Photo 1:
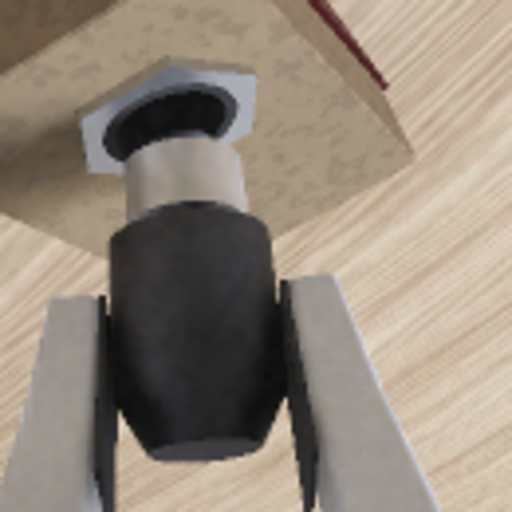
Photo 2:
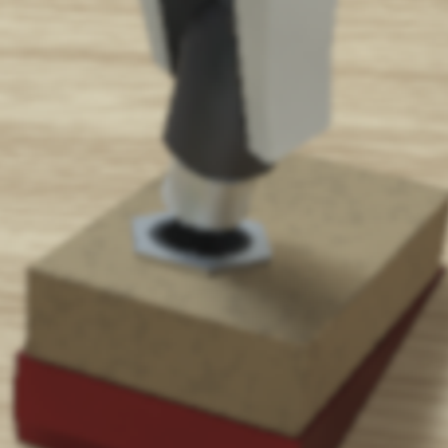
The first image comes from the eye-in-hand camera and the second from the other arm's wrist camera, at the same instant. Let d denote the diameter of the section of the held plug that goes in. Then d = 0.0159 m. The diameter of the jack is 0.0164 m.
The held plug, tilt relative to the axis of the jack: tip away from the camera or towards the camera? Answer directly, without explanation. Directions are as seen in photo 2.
away
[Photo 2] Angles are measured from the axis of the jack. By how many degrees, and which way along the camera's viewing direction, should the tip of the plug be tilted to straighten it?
9° toward the camera
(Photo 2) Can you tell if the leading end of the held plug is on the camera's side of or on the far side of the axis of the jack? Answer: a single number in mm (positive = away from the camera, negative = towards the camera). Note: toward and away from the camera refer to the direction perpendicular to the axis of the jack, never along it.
0
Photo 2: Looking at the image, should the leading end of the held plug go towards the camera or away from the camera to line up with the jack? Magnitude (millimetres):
0 mm
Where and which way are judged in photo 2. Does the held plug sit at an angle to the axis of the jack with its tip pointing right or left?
left
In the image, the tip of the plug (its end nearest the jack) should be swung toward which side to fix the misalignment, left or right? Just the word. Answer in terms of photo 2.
right
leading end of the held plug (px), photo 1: (181, 151)
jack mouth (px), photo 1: (171, 126)
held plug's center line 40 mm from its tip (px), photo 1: (204, 438)
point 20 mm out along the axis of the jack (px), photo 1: (213, 250)
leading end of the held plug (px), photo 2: (202, 214)
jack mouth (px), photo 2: (201, 236)
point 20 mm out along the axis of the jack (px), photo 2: (210, 132)
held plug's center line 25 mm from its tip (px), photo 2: (234, 91)
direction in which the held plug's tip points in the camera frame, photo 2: [-0.20, 0.71, 0.68]
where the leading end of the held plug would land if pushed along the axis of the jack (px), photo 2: (200, 236)
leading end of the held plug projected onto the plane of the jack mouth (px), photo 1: (172, 126)
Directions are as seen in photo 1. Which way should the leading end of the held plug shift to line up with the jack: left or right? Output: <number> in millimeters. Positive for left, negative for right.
0
